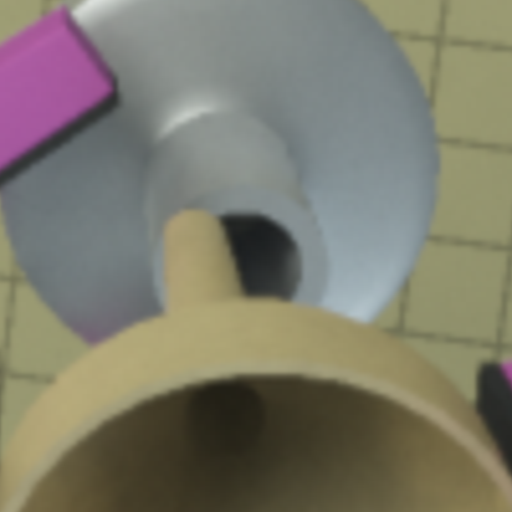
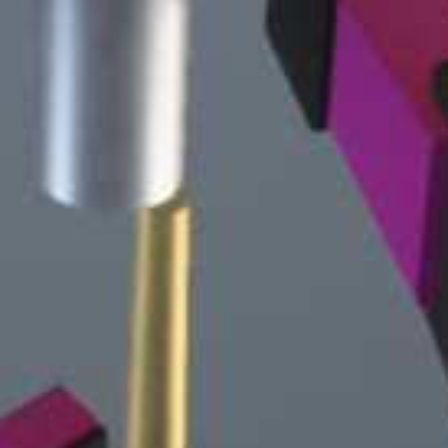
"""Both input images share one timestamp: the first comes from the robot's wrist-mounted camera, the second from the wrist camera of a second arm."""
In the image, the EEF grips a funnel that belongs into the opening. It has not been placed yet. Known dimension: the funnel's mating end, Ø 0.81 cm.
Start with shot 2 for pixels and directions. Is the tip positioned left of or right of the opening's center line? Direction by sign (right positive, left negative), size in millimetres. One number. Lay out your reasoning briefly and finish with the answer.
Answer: Tip at (161, 198), opening at (106, 165)
Gap along the axis ≈ 3.4 mm
Pushed straight in, it lands at (162, 173)
Its miss has a component of 55.9 px right
Scale that way ≈ 8.24 px/mm
Offset = 55.9 / 8.24 = 6.8 mm
So: +6.8
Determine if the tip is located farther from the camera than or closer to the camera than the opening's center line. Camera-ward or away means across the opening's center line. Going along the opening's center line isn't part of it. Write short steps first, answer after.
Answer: Shot 2: tip at (161, 198), opening at (106, 165)
Shot 1: tip at (194, 239), opening at (241, 270)
Let g be the gap along the axis, d the offset away from shot 2's camera, and s the offset to the right in shot 2
s ≈ 6.8 mm
In shot 2 it looks 3.4 mm out along the axis: 0.84 g - 0.54 d + 0.01 s = 3.4
In shot 1 it looks -3.9 mm across the axis (right is positive): 0.88 d - 0.47 s = -3.9
Solving: g = 3.5 mm, d = -0.8 mm
So: closer
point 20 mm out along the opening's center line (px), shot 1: (258, 340)
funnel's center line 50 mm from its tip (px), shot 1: (231, 449)
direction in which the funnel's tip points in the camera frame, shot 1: [0.00, -0.25, 0.97]
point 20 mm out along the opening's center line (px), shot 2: (103, 307)
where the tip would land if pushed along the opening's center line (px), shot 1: (192, 229)
